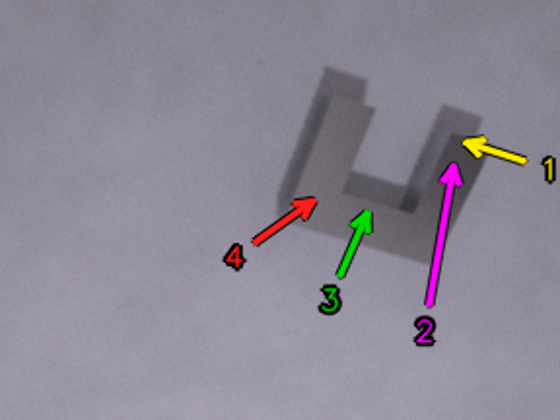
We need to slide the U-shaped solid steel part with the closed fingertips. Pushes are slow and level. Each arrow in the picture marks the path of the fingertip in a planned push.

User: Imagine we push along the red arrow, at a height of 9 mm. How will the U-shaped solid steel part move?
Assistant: It slides, and turns clockwise by about 20° (seen from above).
